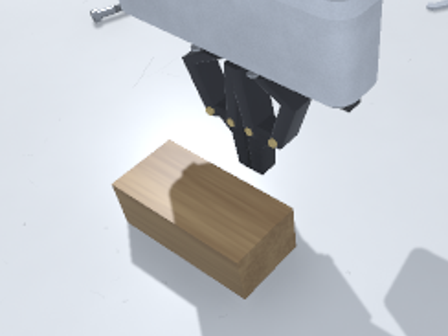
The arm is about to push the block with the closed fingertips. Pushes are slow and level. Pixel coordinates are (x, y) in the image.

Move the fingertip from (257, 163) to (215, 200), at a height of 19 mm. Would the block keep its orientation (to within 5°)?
Yes
